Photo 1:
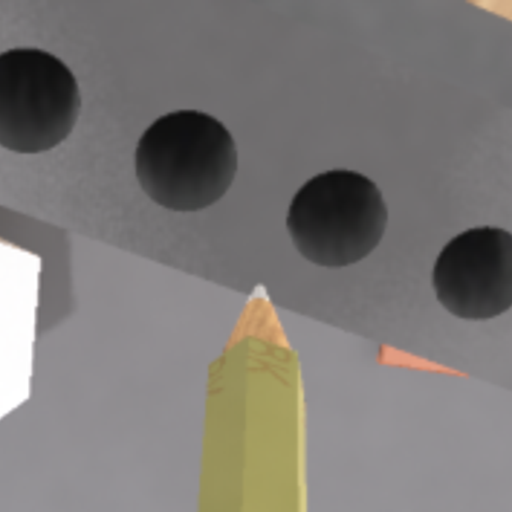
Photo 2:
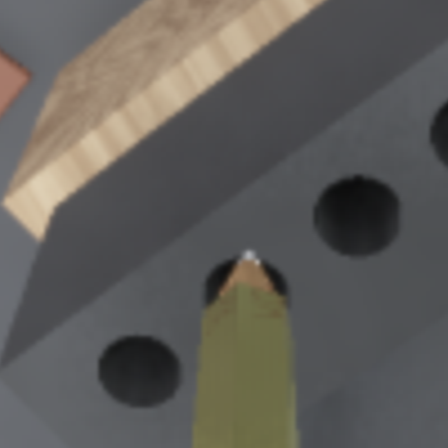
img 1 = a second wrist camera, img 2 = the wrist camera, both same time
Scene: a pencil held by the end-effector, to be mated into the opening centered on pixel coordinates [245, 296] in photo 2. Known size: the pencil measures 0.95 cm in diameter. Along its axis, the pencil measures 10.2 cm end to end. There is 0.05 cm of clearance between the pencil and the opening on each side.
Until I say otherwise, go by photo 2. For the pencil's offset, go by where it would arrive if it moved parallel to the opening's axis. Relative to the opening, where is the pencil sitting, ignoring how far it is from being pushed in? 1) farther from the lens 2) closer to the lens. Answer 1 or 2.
2
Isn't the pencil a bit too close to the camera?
Yes
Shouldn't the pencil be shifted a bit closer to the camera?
No
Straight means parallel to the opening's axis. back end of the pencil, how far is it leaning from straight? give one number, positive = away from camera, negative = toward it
-6°
